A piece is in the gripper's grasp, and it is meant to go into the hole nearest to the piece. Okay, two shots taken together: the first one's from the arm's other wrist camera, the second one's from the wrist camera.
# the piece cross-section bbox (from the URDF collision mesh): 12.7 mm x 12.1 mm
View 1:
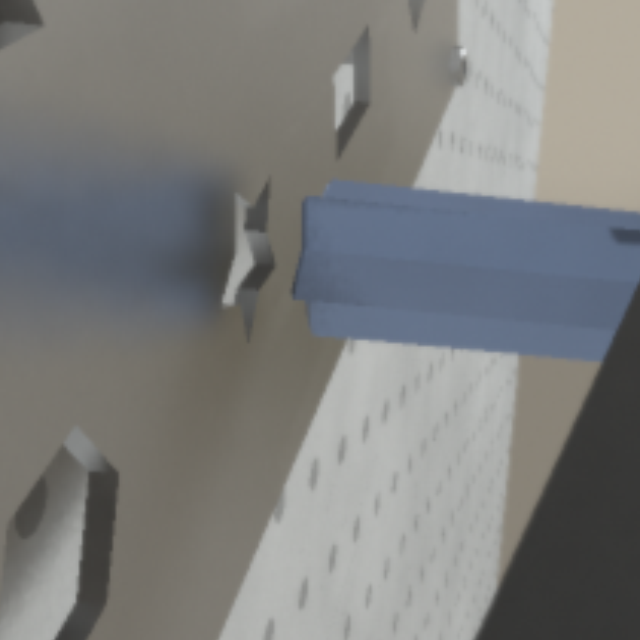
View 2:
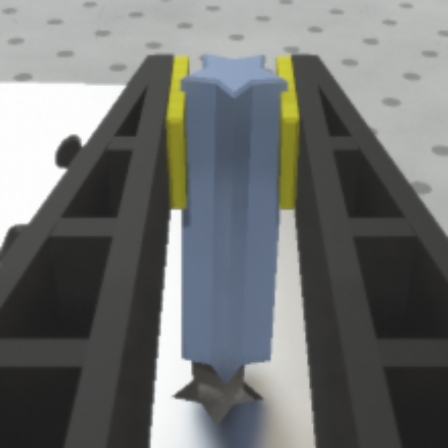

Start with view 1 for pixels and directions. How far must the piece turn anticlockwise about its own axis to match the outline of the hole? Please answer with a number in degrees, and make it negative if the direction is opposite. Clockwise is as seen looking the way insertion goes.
0
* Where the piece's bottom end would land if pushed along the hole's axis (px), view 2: (225, 369)
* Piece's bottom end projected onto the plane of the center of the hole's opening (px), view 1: (265, 249)
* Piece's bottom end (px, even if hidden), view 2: (226, 351)
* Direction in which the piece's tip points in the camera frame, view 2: [-0.03, 0.88, 0.47]
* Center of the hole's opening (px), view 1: (251, 257)
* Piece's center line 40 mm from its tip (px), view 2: (233, 105)
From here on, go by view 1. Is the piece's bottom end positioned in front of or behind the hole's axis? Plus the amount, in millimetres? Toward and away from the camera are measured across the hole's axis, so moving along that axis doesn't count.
Behind, 3 mm
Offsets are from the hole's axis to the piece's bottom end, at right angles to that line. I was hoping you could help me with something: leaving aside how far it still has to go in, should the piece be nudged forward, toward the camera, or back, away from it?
forward
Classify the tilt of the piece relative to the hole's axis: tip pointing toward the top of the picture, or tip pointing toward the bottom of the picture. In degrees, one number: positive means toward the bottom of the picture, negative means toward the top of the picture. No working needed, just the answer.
0
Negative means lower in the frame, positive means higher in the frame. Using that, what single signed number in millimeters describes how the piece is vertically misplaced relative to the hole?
+1 mm
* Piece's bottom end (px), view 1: (311, 253)
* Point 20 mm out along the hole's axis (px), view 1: (518, 284)
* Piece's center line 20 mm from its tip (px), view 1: (566, 279)
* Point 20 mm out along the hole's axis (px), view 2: (220, 275)
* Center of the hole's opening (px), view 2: (217, 386)
